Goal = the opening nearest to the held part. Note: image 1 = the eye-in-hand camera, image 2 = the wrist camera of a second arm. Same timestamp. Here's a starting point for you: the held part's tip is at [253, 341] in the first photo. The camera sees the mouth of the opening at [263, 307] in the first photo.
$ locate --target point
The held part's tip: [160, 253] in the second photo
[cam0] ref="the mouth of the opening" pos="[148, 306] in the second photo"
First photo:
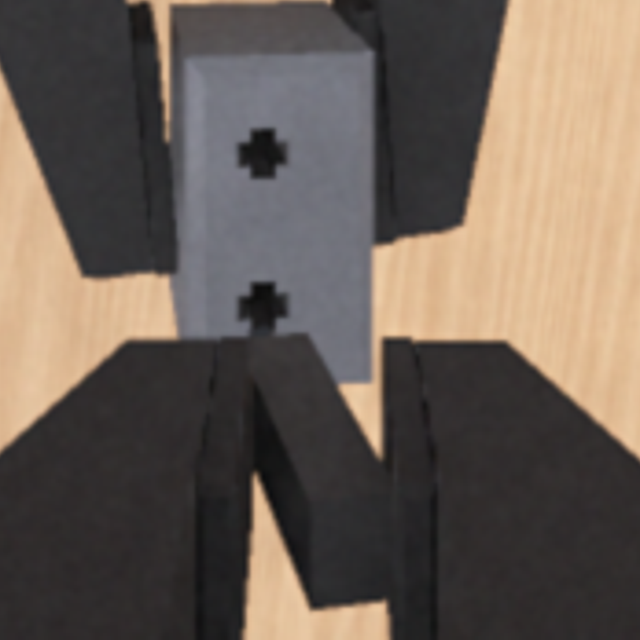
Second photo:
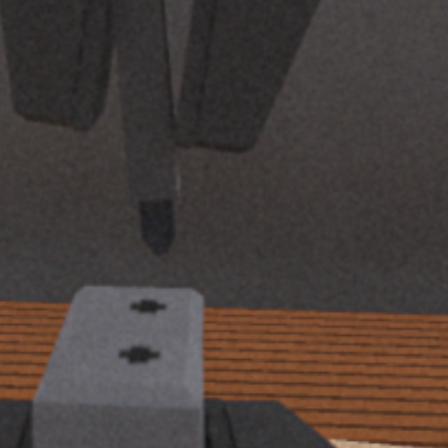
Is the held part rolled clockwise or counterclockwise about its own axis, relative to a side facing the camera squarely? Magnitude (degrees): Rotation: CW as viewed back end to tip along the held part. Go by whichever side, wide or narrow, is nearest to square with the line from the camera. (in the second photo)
Unclear from this view: probably between 25° clockwise and 6° counterclockwise. I'd look again from closer, or from another side.
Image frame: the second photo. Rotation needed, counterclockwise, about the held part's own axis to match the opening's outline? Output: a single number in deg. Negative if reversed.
0
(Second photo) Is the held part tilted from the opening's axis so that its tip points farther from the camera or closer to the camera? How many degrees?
1° closer
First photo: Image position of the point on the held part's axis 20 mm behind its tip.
[310, 460]
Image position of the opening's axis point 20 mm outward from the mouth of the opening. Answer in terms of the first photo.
[296, 410]
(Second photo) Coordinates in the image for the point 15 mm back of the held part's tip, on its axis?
[149, 125]
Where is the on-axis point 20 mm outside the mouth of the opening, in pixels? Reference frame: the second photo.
[147, 137]
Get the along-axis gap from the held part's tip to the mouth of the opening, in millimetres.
6.3
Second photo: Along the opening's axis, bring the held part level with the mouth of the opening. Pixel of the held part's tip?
[161, 305]
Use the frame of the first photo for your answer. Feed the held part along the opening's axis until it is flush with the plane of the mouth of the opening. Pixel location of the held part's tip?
[245, 312]
